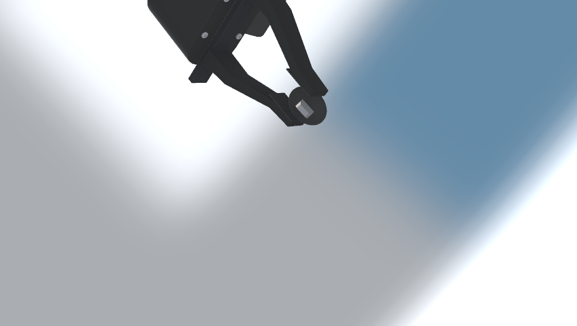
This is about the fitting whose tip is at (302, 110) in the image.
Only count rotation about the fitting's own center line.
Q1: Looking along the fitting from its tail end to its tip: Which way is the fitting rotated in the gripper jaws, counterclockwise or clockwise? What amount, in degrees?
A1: 11 degrees counterclockwise
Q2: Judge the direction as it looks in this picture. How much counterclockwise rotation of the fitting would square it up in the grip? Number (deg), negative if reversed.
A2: +11
